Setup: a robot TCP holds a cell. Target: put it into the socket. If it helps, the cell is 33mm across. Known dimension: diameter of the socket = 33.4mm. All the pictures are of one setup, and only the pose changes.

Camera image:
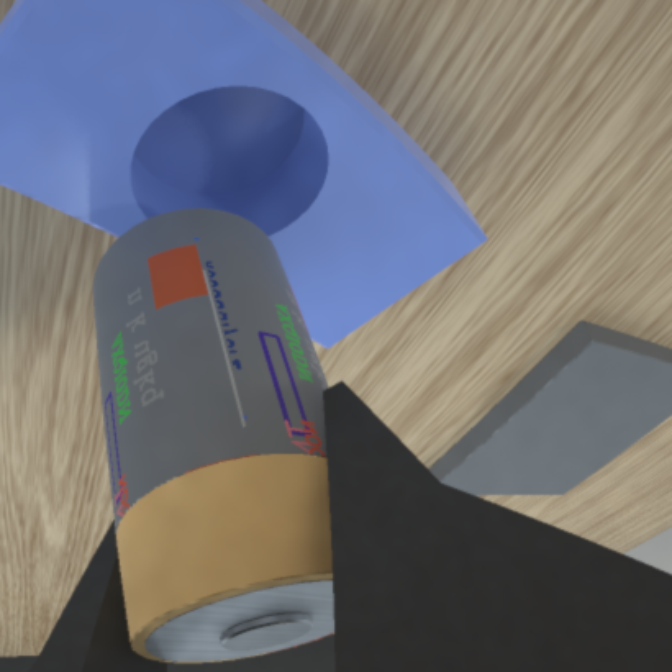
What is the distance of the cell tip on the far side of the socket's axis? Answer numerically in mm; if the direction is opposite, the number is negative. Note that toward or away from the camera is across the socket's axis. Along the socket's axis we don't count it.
+15.0
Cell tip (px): [187, 284]
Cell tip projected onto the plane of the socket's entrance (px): [182, 249]

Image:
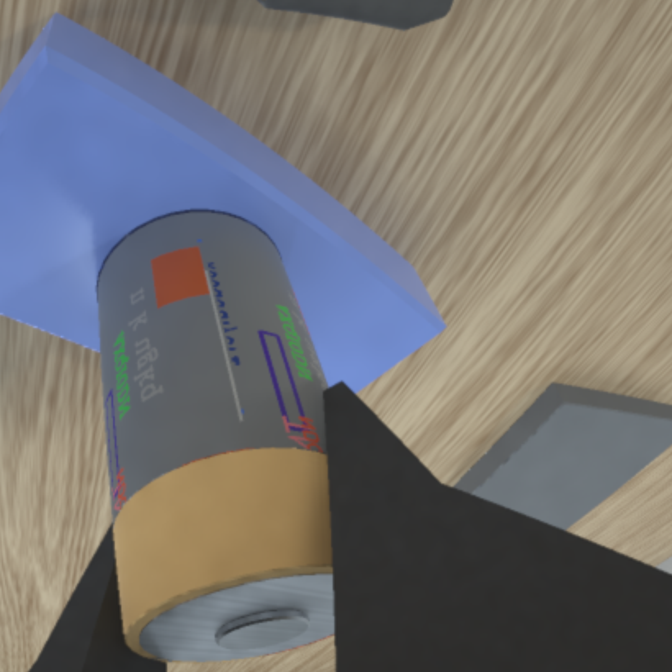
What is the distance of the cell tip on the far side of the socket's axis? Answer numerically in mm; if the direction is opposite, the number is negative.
0.0
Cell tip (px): [191, 288]
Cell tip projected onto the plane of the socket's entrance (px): [191, 288]

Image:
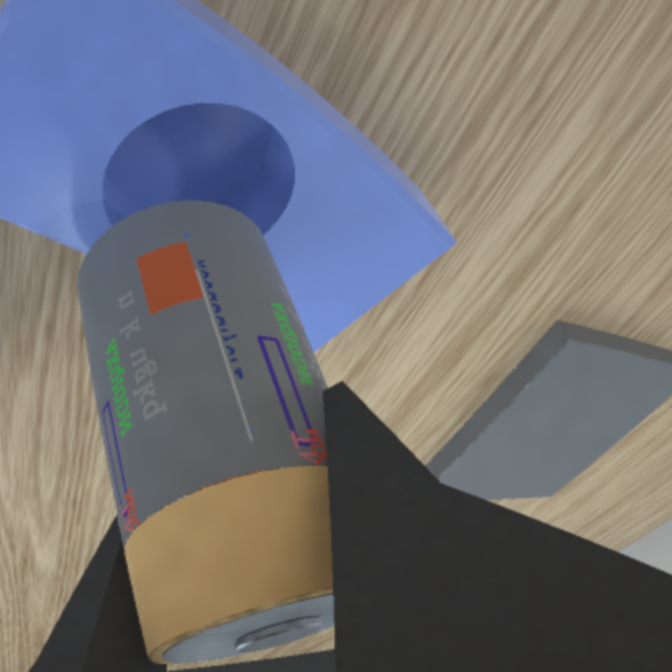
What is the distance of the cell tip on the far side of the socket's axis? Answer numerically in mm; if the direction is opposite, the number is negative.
+9.2
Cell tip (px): [174, 275]
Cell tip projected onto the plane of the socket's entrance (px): [166, 239]

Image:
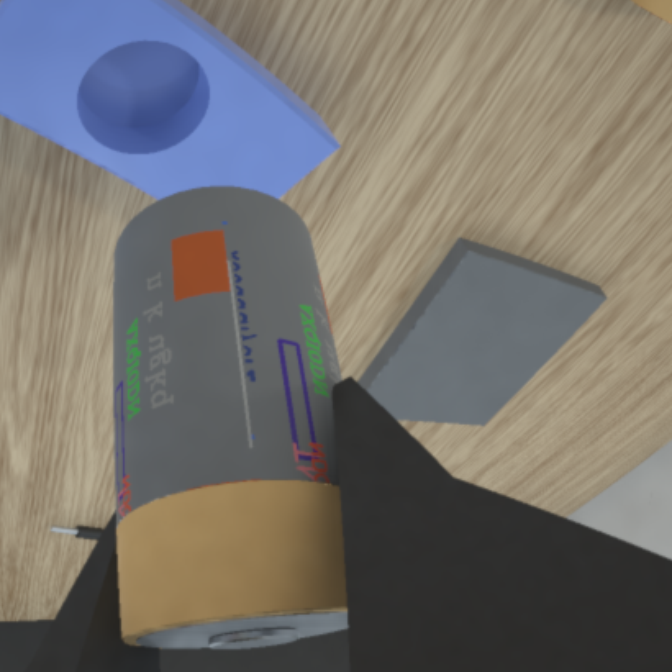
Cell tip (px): [213, 257]
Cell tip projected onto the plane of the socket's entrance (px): [165, 96]

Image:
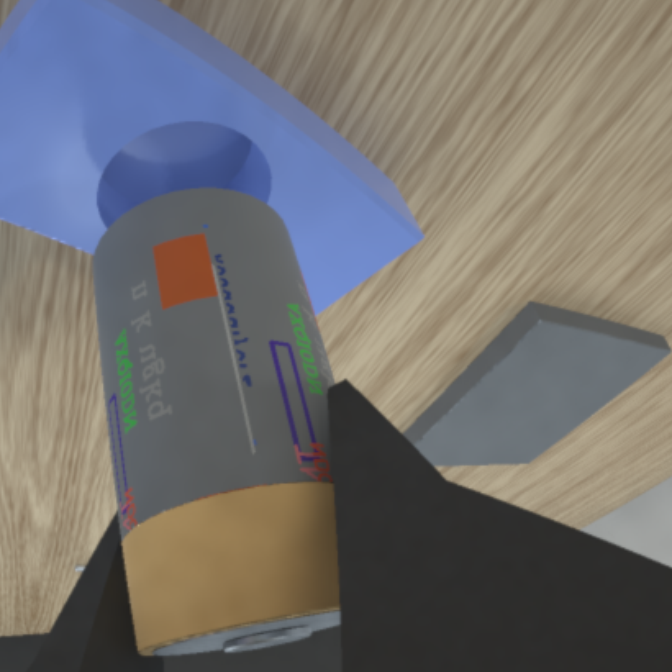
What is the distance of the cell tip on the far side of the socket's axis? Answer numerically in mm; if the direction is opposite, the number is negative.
-1.9
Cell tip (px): [192, 259]
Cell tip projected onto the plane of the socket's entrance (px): [176, 189]

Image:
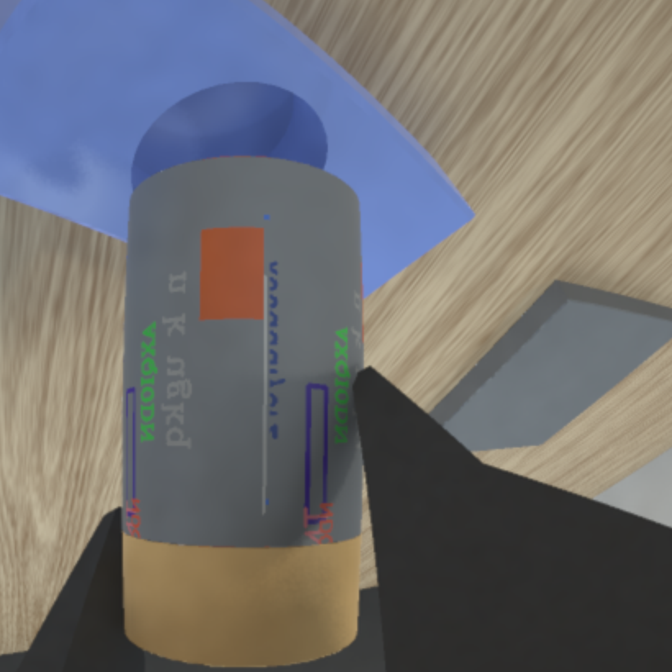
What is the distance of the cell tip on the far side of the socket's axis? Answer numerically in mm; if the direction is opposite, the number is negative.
-4.1
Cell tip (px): [244, 205]
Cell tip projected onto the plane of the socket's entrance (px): [219, 152]

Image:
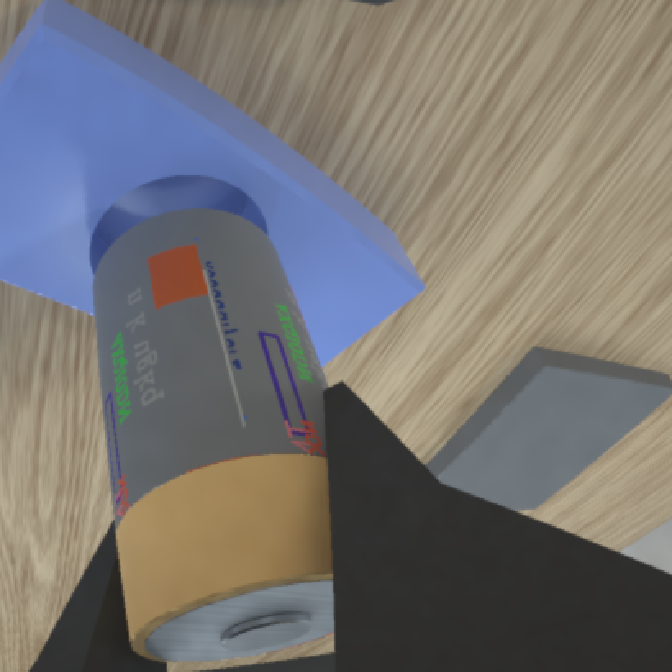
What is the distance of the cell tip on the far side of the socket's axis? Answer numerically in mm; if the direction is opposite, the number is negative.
0.0
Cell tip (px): [187, 284]
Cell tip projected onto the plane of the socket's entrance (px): [179, 250]

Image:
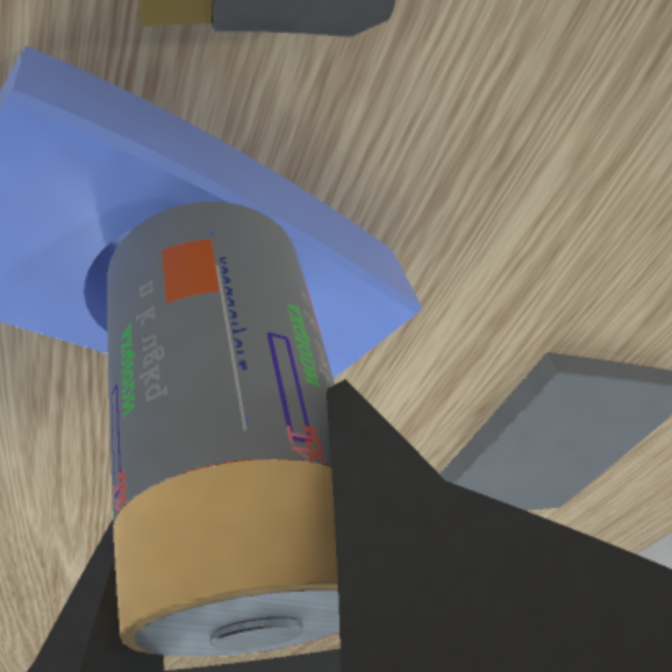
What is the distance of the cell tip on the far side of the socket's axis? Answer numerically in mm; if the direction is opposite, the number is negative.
-8.8
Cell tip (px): [203, 276]
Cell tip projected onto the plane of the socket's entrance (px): [197, 248]
